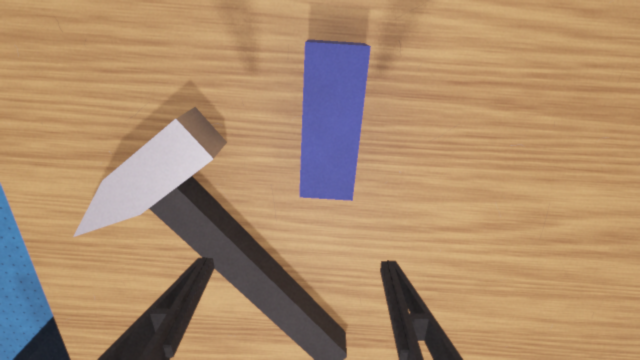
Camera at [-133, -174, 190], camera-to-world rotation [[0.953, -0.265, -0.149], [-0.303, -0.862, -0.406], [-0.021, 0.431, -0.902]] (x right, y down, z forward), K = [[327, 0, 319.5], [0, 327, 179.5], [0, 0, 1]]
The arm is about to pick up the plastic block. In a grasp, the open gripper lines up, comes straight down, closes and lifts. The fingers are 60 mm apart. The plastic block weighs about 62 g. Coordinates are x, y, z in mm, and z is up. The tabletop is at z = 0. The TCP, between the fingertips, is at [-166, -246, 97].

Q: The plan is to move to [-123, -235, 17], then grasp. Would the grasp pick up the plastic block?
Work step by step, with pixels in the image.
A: Open fingertips: [321, 133] and [431, 134]
Their height above the table: 17 mm
Way in: a finger hits the plastic block at [317, 143].
Answer: No

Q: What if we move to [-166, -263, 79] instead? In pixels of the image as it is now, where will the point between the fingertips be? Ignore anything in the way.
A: [313, 266]

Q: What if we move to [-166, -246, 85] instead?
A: [299, 243]
